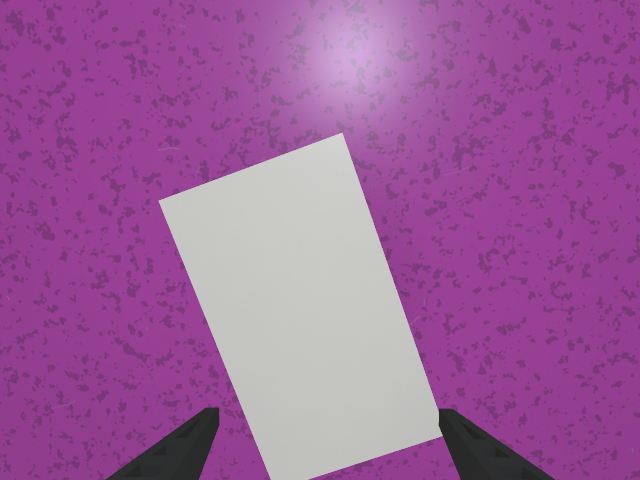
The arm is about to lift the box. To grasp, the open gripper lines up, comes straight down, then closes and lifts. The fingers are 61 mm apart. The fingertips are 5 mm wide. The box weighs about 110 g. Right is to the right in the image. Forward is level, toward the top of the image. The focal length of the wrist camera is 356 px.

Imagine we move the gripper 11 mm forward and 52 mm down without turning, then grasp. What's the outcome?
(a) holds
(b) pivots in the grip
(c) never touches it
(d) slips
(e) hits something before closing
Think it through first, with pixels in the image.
Open fingertips: (254, 318) and (400, 318)
Their height above the table: 40 mm
Way in: a finger hits the box at (228, 371).
Answer: e

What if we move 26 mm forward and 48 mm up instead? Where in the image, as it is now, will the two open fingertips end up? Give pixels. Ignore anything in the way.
(113, 443) and (557, 445)

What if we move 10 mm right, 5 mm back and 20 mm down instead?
(265, 392) and (447, 393)

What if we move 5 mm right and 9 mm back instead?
(237, 445) and (455, 446)

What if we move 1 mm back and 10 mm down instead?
(227, 398) and (427, 399)
